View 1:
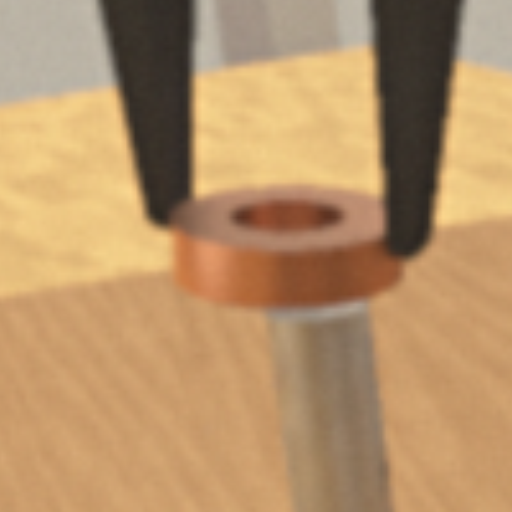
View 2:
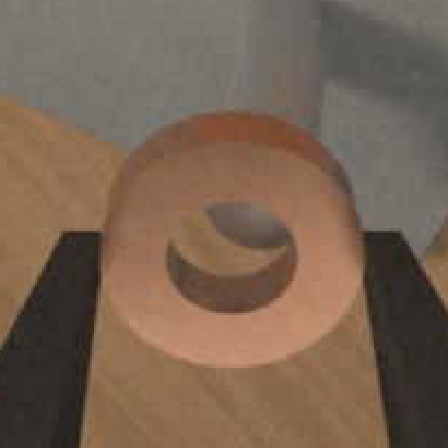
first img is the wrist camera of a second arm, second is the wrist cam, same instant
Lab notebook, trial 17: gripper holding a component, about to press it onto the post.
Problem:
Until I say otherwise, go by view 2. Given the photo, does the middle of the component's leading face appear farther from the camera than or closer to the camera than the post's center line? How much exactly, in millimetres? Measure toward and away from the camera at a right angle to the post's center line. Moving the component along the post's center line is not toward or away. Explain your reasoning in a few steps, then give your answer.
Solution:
View 2: leading end at (231, 223), post at (259, 202)
View 1: leading end at (289, 274), post at (316, 305)
Let g be the gap along the axis, d the offset away from view 2's camera, and s the offset to the right in view 2
s ≈ -2.9 mm
In view 2 it looks 3.1 mm out along the axis: 0.49 g + 0.87 d + 0.02 s = 3.1
In view 1 it looks 4.6 mm out along the axis: 0.97 g - 0.21 d - 0.15 s = 4.6
Solving: g = 4.5 mm, d = 1.1 mm
=> 1.1 mm farther
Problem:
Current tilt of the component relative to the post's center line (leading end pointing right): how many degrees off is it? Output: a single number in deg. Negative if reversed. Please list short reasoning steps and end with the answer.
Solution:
Leading end at (231, 223)
10 mm back along its center line: (232, 269)
If it were straight, that would be at (222, 268)
The difference has a component of 10.1 px right
At about 8.85 px/mm, that's 10.1 / 8.85 = 1.1 mm
Its back end leans asin(1.1 / 10) = 6° that way, so its leading end points left
=> -6
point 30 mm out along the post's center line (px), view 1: (286, 80)
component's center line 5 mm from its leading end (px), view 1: (288, 238)
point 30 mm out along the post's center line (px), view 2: (235, 346)
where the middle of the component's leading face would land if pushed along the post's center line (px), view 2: (234, 205)
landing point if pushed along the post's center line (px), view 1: (293, 306)
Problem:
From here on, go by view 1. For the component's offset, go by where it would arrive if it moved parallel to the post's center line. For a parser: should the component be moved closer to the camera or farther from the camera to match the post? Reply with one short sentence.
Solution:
It should be moved closer to the camera.
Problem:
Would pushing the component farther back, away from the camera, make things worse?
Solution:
Yes
